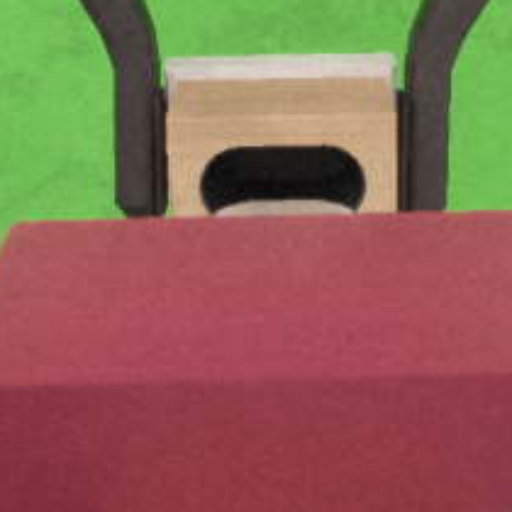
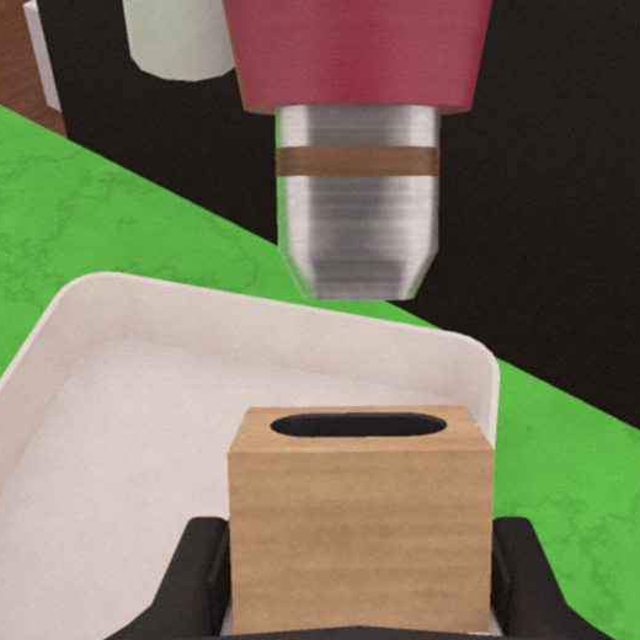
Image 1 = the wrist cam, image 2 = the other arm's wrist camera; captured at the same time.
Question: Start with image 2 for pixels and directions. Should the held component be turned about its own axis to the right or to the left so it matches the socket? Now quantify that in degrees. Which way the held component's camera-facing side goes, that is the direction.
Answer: 0°
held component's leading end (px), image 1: [283, 223]
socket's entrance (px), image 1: [282, 186]
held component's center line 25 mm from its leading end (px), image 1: [285, 313]
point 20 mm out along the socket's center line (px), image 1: [284, 245]
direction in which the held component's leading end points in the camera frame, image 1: [-0.03, -0.28, 0.96]
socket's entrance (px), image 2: [358, 424]
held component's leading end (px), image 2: [358, 297]
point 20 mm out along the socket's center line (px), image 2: [358, 225]
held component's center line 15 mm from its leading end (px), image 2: [357, 141]
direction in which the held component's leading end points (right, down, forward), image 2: [0.00, 0.98, 0.18]
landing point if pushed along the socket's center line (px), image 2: [358, 424]
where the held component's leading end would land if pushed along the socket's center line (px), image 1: [282, 186]
